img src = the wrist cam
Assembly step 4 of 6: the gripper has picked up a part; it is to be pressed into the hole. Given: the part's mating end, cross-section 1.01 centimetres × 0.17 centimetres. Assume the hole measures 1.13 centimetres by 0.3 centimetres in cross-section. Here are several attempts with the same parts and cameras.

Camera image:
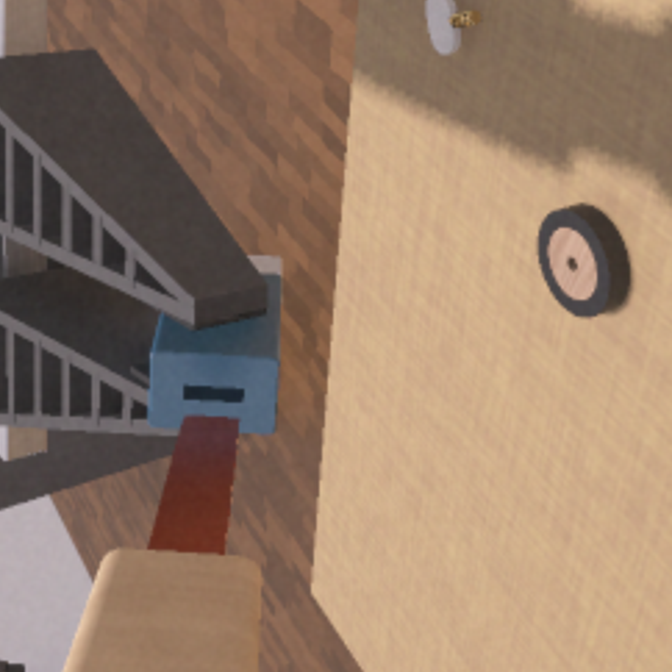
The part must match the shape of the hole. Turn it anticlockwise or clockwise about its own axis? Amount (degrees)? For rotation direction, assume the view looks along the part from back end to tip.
0°
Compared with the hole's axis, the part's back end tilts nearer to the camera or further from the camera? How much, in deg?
Nearer, 10°
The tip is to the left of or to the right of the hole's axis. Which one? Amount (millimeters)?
Right, 0.4 mm
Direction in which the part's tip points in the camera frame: [0.06, -0.12, 0.99]

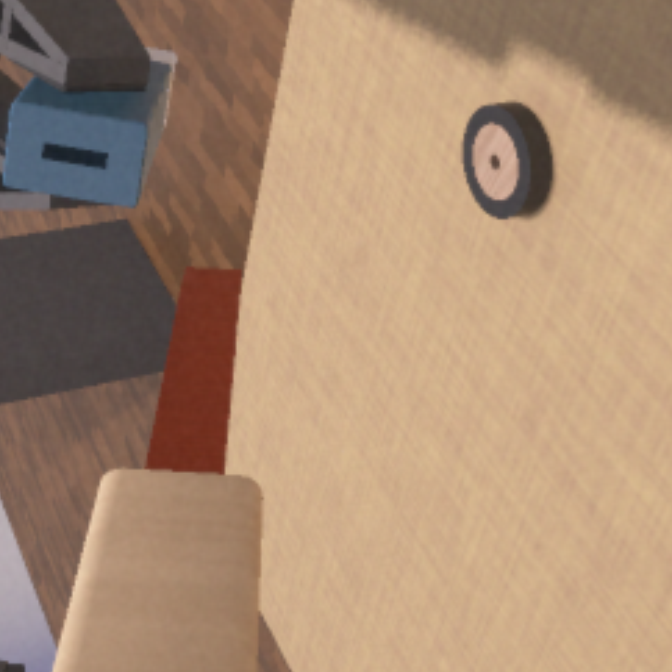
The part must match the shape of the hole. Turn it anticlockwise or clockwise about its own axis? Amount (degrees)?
Clockwise, 7°
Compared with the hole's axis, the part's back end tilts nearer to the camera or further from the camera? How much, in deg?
0°
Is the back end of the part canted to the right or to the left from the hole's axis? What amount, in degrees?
0°
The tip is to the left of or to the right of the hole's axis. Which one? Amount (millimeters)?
Right, 29.0 mm
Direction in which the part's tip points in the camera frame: [0.06, -0.33, 0.94]

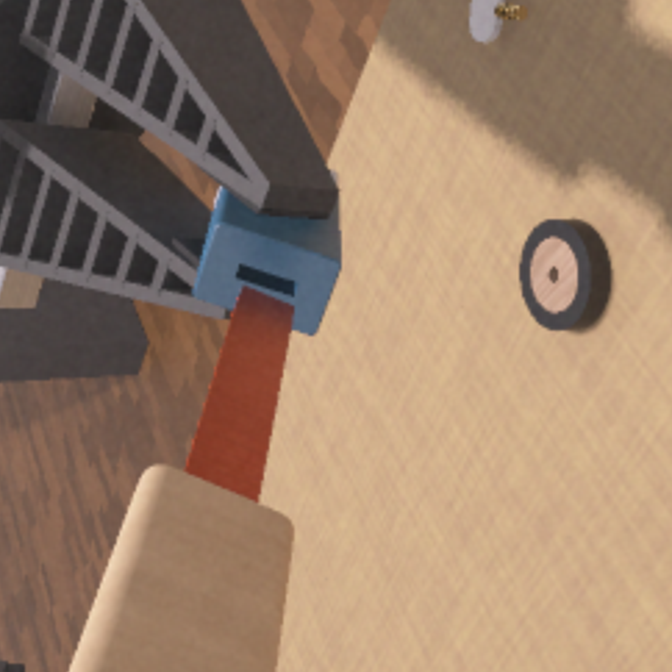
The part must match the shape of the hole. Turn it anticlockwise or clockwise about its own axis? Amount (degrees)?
Anticlockwise, 4°
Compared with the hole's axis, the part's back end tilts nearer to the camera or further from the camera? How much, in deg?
Nearer, 1°
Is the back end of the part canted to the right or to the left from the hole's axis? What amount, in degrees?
Left, 3°
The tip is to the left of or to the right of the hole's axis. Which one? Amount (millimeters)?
Right, 0.5 mm
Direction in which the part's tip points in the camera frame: [0.13, -0.30, 0.95]
